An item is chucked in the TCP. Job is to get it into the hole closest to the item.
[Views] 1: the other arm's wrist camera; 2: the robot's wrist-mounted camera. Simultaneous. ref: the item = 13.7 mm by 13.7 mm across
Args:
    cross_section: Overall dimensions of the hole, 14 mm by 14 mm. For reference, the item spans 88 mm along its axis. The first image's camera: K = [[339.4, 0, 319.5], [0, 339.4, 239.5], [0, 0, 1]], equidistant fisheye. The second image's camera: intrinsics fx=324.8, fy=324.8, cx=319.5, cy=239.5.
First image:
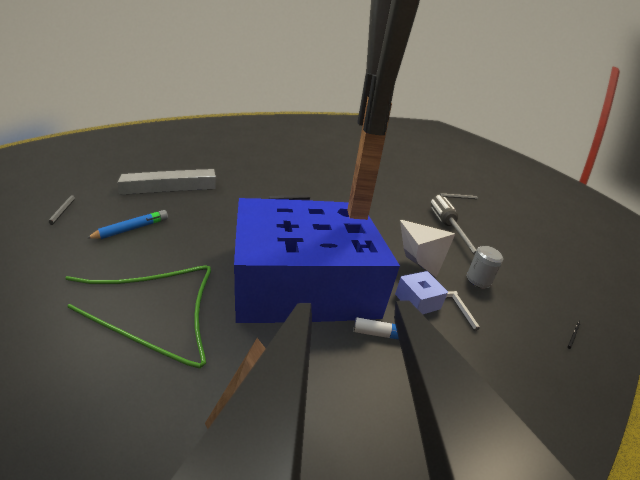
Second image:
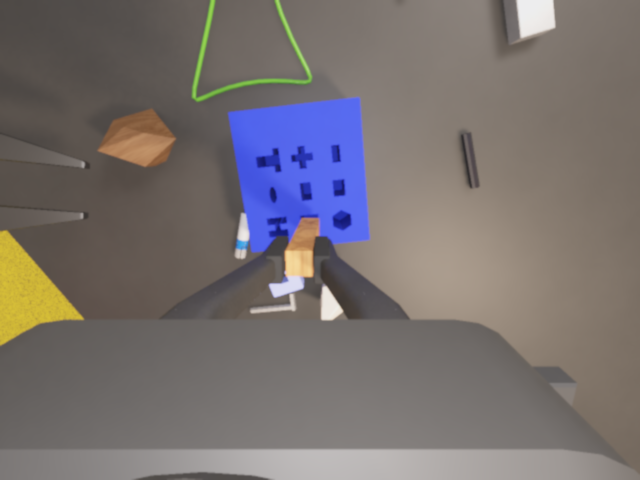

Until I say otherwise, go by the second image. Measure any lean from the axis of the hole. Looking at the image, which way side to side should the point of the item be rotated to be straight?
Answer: Left

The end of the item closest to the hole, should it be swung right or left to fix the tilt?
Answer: It should be swung left.

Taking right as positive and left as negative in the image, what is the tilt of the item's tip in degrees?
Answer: 2°

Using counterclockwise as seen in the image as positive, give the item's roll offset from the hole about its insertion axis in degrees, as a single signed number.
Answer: -6
